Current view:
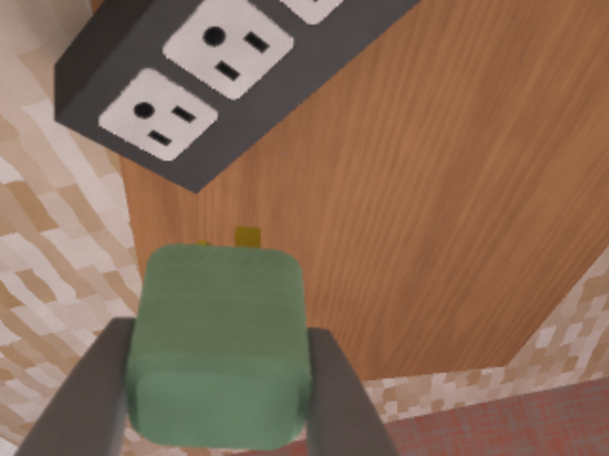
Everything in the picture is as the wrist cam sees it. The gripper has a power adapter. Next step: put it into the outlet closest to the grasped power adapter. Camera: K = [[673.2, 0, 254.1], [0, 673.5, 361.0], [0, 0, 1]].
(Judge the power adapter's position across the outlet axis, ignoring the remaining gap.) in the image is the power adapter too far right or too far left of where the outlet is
too far left

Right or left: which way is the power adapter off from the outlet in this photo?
It's off to the left.

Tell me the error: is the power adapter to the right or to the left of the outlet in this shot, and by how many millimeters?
To the left, 9.3 millimeters

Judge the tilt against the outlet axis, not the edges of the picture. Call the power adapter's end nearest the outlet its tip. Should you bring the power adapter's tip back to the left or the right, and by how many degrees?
The left, 6°

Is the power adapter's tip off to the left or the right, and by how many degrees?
The right, 6°

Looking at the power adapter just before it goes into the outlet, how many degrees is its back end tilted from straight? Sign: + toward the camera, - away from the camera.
+19°

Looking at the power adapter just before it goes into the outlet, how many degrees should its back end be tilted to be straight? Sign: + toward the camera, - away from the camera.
-19°

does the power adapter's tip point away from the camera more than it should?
yes

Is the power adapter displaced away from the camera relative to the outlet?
Yes

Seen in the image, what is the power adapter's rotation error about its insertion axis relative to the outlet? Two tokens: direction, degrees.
anticlockwise 39

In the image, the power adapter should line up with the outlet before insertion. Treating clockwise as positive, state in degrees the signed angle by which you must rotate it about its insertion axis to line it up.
+39°
